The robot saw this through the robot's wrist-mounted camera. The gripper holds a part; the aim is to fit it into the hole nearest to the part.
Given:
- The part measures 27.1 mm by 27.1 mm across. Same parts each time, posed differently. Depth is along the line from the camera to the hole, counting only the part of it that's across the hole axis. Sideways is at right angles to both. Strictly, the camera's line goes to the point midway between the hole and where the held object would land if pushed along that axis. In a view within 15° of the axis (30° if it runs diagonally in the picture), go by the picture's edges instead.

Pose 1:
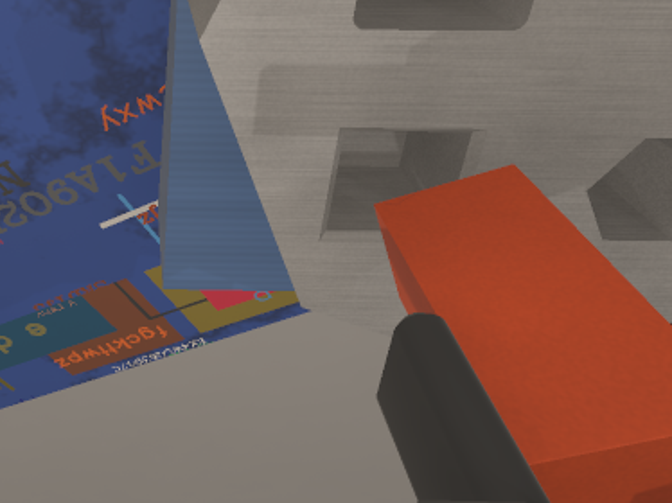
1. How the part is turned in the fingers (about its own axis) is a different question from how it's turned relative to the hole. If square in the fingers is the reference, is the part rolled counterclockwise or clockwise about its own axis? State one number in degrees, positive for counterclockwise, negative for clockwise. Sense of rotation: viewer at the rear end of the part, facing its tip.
22
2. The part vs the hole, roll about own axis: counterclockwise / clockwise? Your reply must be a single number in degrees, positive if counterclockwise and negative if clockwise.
22
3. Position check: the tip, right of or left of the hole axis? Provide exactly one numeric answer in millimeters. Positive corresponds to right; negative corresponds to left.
3.9
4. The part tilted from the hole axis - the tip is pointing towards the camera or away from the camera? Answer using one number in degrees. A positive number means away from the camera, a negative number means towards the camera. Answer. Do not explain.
0
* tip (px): (452, 234)

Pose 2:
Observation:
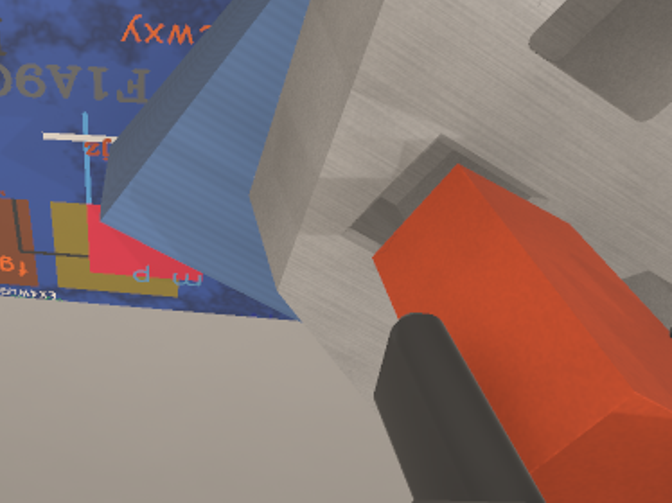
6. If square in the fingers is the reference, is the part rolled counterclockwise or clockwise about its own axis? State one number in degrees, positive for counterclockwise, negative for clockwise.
-28
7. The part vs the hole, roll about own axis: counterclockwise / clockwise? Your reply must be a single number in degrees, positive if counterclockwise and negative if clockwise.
4
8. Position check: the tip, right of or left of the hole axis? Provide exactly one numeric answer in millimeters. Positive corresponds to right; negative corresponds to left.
1.4
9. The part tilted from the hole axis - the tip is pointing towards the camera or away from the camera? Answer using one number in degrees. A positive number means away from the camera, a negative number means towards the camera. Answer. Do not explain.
5
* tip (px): (467, 240)

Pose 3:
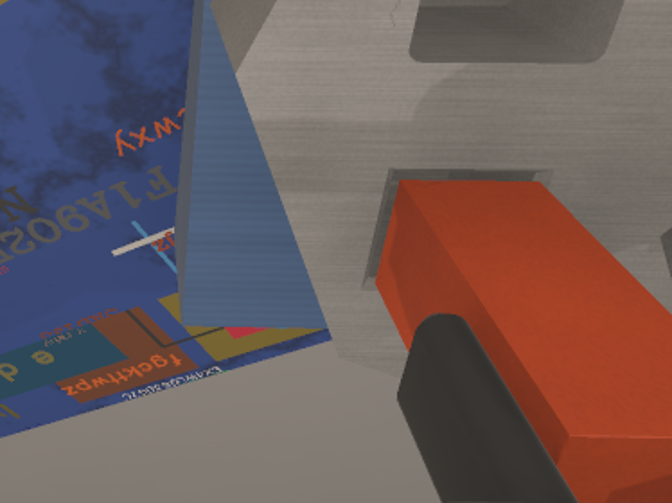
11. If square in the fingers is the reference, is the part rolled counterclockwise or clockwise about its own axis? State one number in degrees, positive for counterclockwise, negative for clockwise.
0
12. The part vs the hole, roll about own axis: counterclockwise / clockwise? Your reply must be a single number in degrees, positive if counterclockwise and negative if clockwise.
0
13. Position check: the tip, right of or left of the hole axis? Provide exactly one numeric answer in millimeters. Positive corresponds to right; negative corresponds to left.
0.0
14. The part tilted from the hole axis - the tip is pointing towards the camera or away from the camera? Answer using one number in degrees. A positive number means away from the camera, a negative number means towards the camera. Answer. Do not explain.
0
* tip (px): (452, 234)

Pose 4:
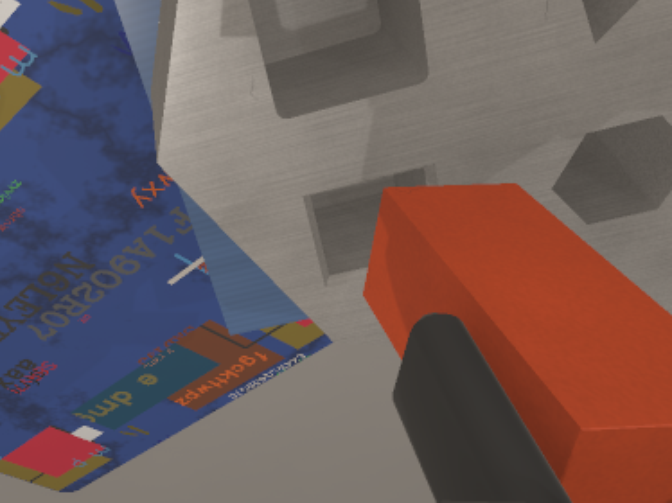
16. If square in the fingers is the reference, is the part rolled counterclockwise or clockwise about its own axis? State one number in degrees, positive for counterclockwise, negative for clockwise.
0
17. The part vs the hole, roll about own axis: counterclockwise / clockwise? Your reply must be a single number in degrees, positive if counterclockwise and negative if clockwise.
-18
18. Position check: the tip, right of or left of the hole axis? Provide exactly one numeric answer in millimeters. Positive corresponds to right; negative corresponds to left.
10.0
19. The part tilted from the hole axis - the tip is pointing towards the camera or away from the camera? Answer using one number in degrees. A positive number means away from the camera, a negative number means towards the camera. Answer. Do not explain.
0
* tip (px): (436, 240)

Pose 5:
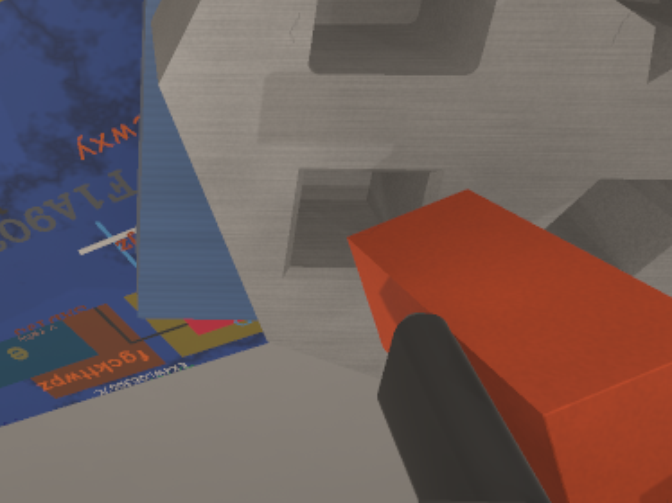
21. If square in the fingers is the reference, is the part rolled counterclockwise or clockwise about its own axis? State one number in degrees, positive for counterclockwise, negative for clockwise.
21
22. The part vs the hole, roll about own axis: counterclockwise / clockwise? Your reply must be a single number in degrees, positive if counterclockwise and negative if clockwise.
20
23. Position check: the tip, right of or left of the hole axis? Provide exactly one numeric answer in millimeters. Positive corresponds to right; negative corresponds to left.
7.5
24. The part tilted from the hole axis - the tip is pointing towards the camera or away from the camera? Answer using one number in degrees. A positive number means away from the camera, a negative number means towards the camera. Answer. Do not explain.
10
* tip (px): (424, 269)

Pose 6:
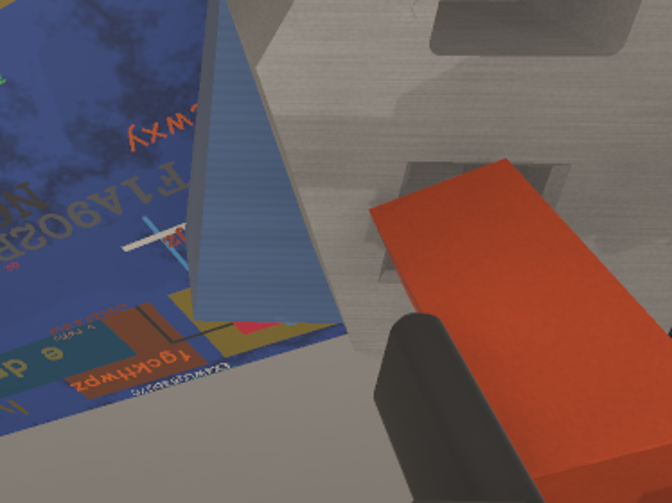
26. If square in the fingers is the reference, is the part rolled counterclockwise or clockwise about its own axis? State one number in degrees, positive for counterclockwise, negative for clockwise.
29
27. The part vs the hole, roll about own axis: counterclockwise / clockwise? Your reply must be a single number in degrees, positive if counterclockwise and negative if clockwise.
29
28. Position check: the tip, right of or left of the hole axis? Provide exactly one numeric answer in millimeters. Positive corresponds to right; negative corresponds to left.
-3.0
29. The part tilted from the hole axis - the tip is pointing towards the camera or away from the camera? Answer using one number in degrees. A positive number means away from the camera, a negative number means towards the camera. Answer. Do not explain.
-2
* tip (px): (452, 230)

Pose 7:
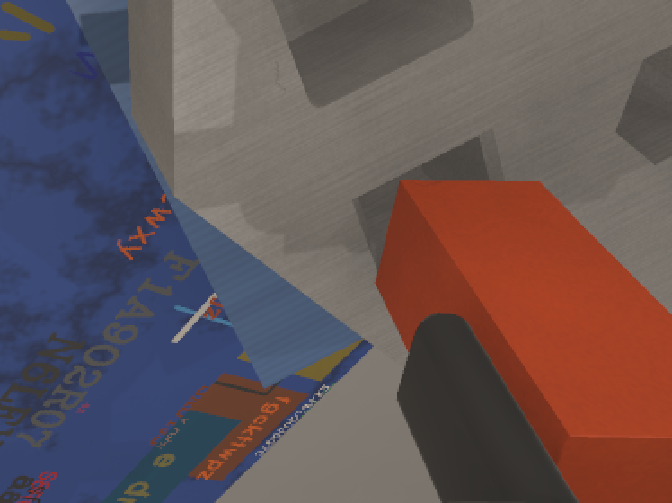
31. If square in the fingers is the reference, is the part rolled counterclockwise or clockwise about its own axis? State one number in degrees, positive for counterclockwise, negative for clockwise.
0
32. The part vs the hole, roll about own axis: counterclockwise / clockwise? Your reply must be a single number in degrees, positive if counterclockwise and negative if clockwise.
-24
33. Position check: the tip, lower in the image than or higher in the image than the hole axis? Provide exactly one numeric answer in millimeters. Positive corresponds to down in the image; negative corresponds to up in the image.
0.2
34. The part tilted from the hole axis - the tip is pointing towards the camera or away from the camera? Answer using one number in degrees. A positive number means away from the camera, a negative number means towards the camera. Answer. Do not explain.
5
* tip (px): (452, 234)

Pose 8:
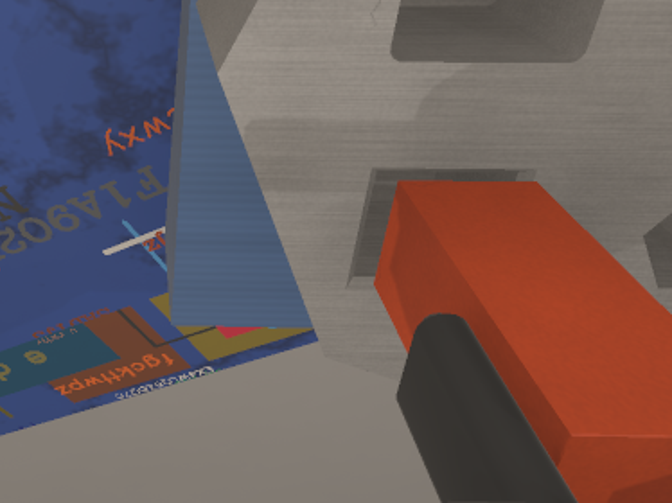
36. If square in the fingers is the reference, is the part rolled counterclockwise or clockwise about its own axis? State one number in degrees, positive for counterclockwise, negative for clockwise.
0
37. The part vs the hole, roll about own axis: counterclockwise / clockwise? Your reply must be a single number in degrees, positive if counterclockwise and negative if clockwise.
0
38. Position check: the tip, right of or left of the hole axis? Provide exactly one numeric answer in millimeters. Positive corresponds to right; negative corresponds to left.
2.2
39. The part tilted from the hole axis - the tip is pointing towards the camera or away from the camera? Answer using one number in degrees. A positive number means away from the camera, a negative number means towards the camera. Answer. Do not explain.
0
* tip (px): (450, 234)
